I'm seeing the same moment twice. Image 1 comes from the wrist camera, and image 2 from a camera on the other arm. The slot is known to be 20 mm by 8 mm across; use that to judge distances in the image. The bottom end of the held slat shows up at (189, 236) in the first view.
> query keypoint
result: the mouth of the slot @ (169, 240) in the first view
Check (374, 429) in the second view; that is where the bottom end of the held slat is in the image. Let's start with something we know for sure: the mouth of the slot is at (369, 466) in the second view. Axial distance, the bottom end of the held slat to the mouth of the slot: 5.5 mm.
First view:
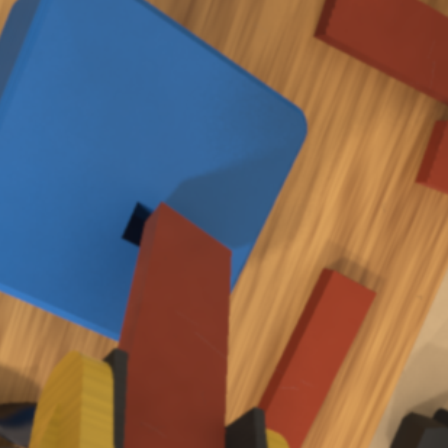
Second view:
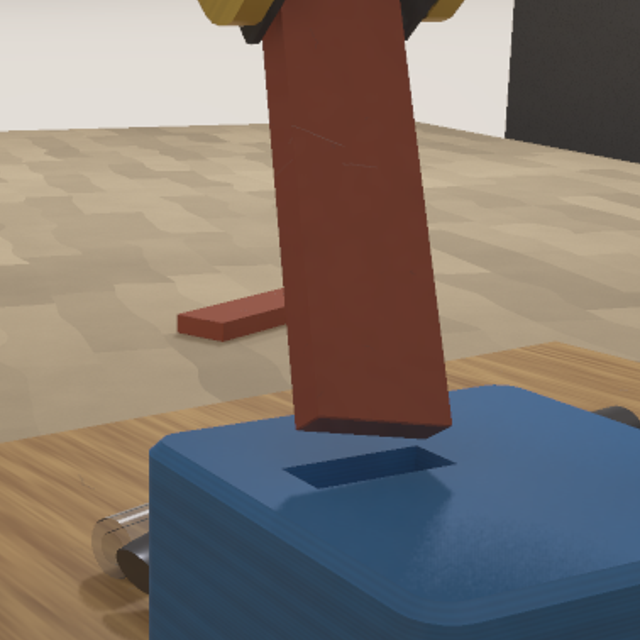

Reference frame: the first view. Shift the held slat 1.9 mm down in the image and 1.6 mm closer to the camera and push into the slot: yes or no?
No. Tilt the held slat's back end 28° up in the image and 20° farther from the camera, pivoting on its tip. Turn it 5° counterclockwise, as seen from its back end. Then make that move, and push it straight in.

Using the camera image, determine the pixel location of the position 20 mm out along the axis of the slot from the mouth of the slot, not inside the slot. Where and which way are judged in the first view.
(209, 252)

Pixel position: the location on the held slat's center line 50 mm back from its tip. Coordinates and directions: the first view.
(169, 392)

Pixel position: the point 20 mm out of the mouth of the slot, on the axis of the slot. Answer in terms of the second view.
(376, 304)

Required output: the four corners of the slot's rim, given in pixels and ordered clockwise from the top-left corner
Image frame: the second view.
(280, 468), (416, 445), (458, 463), (318, 489)

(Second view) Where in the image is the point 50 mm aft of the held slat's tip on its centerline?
(335, 58)

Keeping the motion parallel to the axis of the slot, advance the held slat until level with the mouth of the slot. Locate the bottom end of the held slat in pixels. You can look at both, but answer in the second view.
(372, 473)

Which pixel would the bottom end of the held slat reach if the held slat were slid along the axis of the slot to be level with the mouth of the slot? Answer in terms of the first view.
(178, 233)
